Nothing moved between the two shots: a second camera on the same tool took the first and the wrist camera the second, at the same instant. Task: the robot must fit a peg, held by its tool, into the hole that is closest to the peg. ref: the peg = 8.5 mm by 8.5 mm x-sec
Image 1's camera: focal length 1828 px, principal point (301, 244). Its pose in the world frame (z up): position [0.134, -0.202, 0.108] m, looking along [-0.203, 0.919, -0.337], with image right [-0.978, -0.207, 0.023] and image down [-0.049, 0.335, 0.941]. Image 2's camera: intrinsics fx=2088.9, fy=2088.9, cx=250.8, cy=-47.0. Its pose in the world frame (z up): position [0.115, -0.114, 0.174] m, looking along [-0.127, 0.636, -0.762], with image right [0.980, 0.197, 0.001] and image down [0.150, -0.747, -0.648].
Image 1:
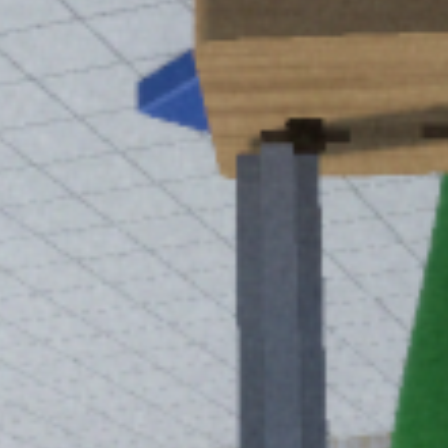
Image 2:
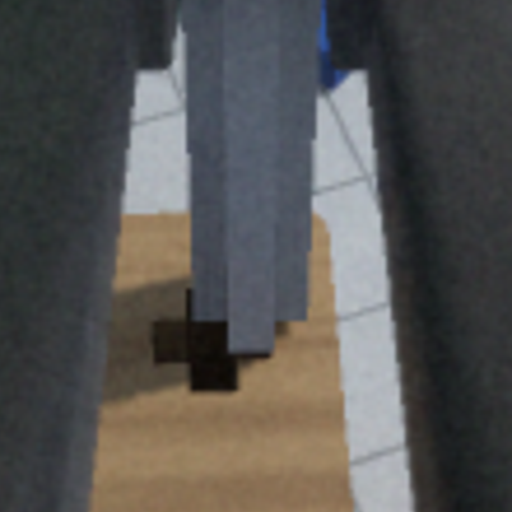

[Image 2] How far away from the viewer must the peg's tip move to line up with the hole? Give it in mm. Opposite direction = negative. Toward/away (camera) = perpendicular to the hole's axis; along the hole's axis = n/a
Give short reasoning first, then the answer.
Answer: Image 2: leading end at (250, 304), hole at (211, 339)
Image 1: leading end at (277, 156), hole at (305, 136)
Let g be the gap along the axis, d the offset away from image 2's camera, and s the offset to the right in image 2
s ≈ 3.0 mm
In image 2 it looks 2.5 mm out along the axis: 0.5 g + 0.87 d - 0.02 s = 2.5
In image 1 it looks 2.0 mm out along the axis: 0.92 g + 0.39 d = 2.0
Solving: g = 1.2 mm, d = 2.2 mm
=> -2.2
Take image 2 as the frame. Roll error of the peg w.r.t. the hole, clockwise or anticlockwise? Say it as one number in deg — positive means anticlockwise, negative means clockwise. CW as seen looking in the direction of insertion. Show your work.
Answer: Across its leading end, its midline runs from (200, 304) to (300, 304)
Matched to the hole, that would run from (200, 306) to (300, 302)
So it's rolled about 3° clockwise
=> -3
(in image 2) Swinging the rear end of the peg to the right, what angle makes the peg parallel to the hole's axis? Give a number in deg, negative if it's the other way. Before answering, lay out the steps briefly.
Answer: Leading end at (250, 304)
30 mm back along its center line: (251, 61)
If it were straight, that would be at (251, 61)
The difference has a component of 0.0 px to the right
At about 15.59 px/mm, that's 0.0 / 15.59 = 0.0 mm
Its rear end leans asin(0.0 / 30) = 0° that way
=> 0
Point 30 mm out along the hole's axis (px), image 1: (313, 426)
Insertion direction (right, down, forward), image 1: [-0.02, -0.94, 0.34]
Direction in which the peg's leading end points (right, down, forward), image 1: [-0.02, -0.94, 0.34]
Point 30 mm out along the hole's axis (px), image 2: (205, 101)
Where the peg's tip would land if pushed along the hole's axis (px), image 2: (250, 313)
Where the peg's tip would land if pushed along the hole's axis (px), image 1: (276, 145)
